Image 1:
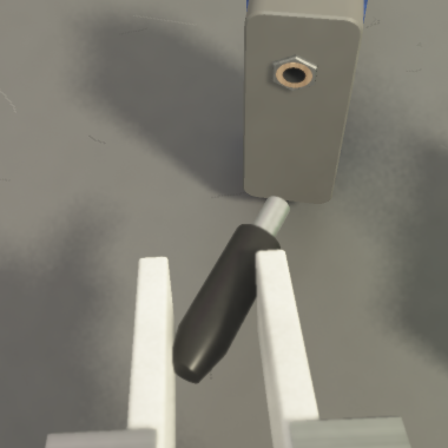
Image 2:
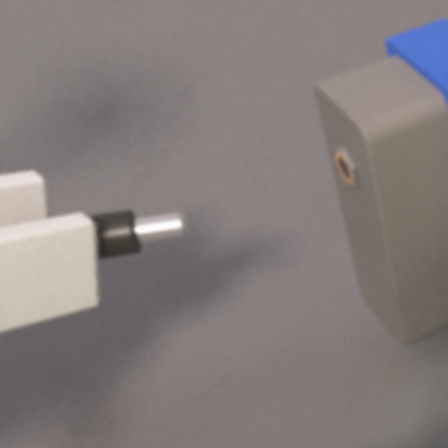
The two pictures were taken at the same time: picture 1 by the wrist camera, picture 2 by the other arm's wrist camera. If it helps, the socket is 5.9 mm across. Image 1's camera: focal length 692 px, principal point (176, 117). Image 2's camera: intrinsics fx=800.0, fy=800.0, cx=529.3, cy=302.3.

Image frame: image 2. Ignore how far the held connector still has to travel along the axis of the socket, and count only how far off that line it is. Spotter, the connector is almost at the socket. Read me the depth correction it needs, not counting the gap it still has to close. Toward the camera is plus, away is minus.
-1.4 mm
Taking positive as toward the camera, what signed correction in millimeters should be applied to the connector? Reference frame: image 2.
-1.4 mm
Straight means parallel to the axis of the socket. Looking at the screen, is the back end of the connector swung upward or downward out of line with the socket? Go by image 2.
upward
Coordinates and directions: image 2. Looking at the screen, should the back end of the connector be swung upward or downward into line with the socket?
downward
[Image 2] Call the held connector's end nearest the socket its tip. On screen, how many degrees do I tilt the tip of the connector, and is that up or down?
14°, up
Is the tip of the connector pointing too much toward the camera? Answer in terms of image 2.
Yes
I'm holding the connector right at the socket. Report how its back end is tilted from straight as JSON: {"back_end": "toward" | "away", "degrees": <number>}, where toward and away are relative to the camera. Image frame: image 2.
{"back_end": "away", "degrees": 13}
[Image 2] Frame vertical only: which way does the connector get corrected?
Toward the bottom
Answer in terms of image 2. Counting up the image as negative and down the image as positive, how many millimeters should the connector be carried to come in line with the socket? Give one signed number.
+1.9 mm
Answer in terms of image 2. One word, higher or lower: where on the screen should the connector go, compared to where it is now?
lower
